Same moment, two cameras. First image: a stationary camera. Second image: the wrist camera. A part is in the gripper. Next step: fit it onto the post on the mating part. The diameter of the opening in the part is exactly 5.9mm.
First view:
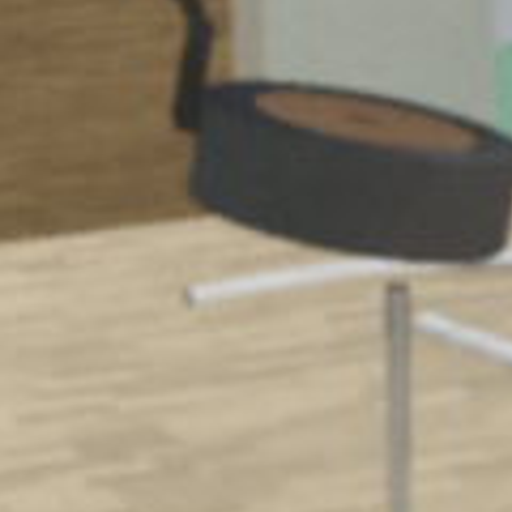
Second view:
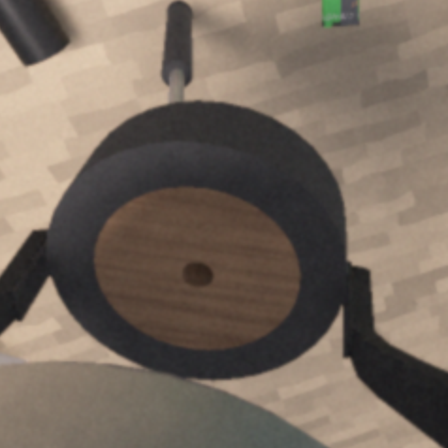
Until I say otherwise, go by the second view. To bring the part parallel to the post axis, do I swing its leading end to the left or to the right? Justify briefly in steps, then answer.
Leading end at (213, 220)
10 mm back along its center line: (204, 250)
If it were straight, that would be at (215, 250)
The difference has a component of 10.4 px to the left
At about 5.23 px/mm, that's 10.4 / 5.23 = 2.0 mm
Its tail end leans asin(2.0 / 10) = 12° that way, so its leading end points to the right
Answer: Left

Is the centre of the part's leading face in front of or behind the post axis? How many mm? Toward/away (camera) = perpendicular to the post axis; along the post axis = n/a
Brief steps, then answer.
The second view: leading end at (213, 220), post at (173, 185)
The first view: leading end at (345, 220), post at (397, 287)
Let g be the gap along the axis, d the offset away from the second view's camera, and s the offset to the right in the second view
s ≈ 8.4 mm
In the second view it looks 7.0 mm out along the axis: 0.52 g + 0.85 d - 0.05 s = 7.0
In the first view it looks 11.4 mm out along the axis: 0.97 g + 0.26 d - 0.04 s = 11.4
Solving: g = 11.7 mm, d = 1.6 mm
Answer: 1.6 mm behind

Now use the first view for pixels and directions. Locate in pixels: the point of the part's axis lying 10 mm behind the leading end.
(356, 163)

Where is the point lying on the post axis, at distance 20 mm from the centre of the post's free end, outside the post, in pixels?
(395, 172)

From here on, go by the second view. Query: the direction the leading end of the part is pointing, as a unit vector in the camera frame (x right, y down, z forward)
[0.03, -0.49, 0.87]

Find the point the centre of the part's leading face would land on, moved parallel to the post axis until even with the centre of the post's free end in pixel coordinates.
(211, 190)

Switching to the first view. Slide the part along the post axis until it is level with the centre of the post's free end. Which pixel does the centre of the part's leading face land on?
(346, 287)

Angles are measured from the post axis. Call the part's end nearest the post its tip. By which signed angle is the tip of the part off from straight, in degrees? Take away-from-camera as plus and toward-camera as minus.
-2°

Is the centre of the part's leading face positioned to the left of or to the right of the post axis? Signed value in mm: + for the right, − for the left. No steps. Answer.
-8.5
